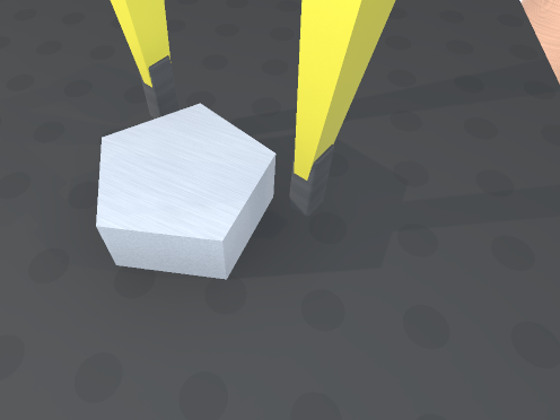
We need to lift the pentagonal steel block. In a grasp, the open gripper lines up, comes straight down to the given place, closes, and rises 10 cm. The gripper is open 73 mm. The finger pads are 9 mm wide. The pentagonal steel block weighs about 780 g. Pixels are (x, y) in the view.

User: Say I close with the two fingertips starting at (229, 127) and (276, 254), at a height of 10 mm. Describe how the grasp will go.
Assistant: It slips out as the fingers close.
